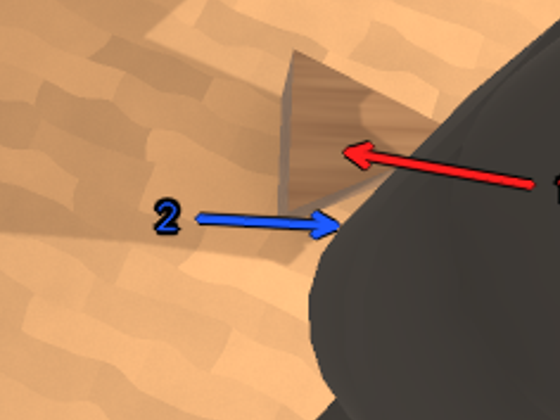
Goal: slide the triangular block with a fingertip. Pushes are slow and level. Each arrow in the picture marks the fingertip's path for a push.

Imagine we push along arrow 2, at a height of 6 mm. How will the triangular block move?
It slides, and turns counterclockwise by about 60° (seen from above).
